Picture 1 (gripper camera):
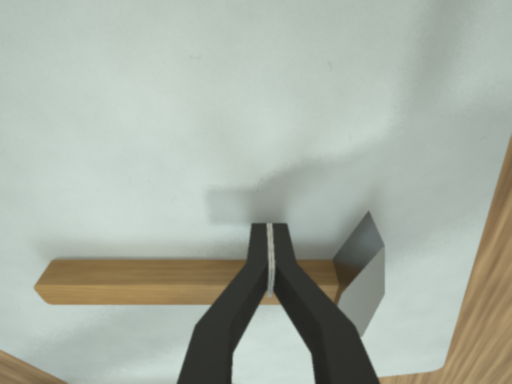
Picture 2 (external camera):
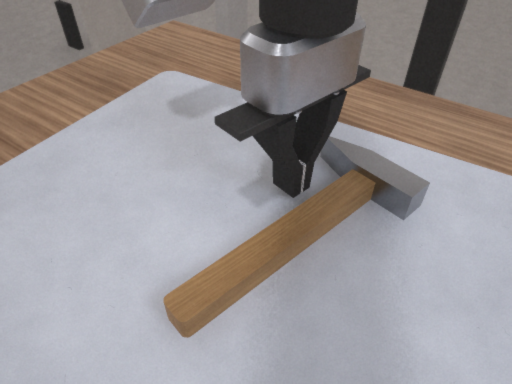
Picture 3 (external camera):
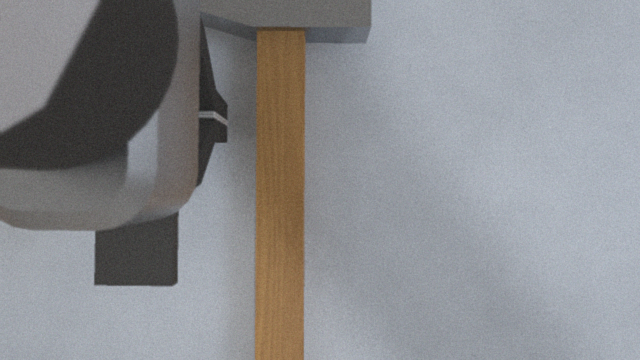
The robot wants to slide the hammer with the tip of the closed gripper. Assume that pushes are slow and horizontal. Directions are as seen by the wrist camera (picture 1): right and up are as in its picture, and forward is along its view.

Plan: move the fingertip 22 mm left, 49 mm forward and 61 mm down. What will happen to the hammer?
It slides, and turns counterclockwise by about 45° (seen from above).

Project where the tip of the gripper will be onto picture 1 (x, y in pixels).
(233, 314)

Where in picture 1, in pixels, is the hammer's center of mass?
(334, 288)
